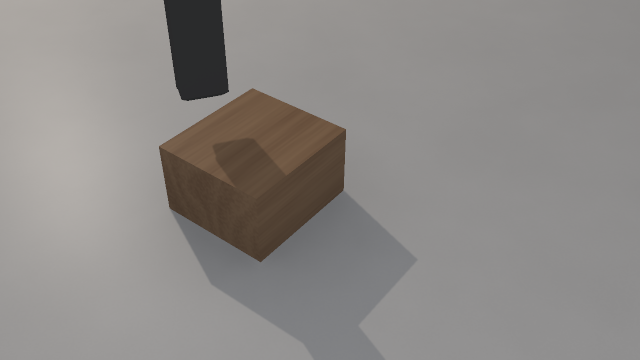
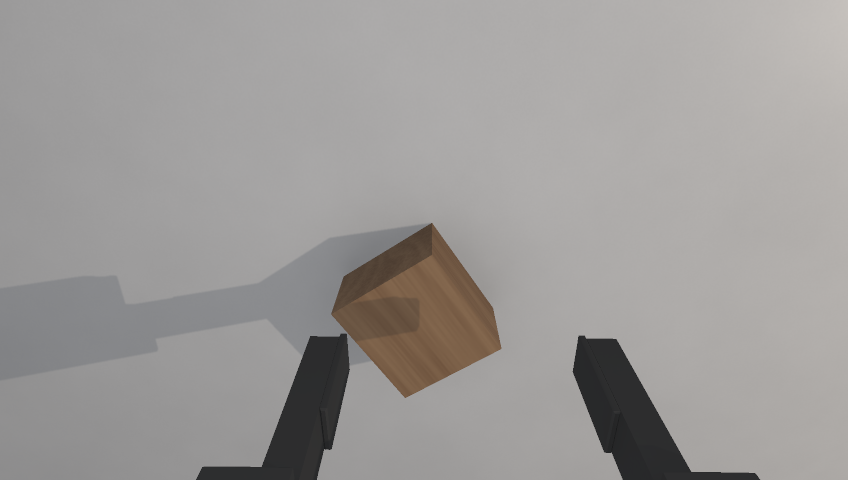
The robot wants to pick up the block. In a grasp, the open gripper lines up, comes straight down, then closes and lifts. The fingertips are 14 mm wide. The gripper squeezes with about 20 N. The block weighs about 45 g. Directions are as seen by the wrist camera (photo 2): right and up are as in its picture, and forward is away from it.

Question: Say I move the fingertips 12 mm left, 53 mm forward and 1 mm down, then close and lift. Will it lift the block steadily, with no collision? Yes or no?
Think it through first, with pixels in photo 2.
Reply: Open fingertips: [339, 326] and [507, 327]
Their height above the table: 23 mm
Way in: clear.
The fingers overlap it by 8 mm from their tips.
Width at the pads: 63 mm
Once gripped, the pads press on it about 10° from head-on.
Weight: about 45 g
Center of mass: [418, 310], 3 mm horizontally from the middle of where it's gripped
The pads can hold that.
Answer: Yes

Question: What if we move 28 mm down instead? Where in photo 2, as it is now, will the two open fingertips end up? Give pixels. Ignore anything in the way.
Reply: [348, 440] and [575, 442]

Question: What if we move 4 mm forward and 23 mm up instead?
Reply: [350, 276] and [571, 278]

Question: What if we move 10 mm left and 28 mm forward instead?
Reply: [332, 333] and [523, 335]
